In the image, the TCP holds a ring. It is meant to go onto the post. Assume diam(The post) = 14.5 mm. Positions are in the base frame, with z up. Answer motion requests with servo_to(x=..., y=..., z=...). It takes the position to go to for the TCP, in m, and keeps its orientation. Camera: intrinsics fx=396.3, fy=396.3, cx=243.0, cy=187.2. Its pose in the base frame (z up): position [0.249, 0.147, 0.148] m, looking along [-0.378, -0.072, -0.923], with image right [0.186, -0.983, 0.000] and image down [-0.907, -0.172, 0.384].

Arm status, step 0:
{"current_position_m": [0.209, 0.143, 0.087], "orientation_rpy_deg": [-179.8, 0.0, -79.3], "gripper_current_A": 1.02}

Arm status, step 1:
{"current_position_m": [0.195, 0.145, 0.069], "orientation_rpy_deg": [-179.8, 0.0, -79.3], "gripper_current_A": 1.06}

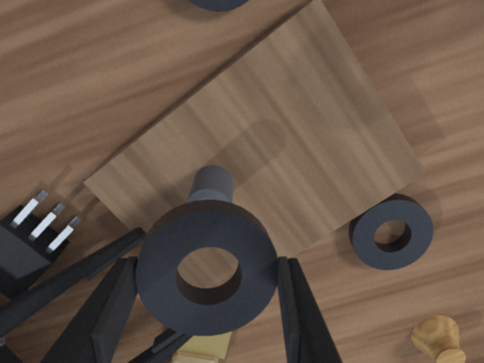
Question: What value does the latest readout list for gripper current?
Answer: 1.06 A

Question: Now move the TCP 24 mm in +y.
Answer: servo_to(x=0.195, y=0.169, z=0.069)

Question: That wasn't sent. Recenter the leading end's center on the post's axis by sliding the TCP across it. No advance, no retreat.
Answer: servo_to(x=0.195, y=0.147, z=0.069)
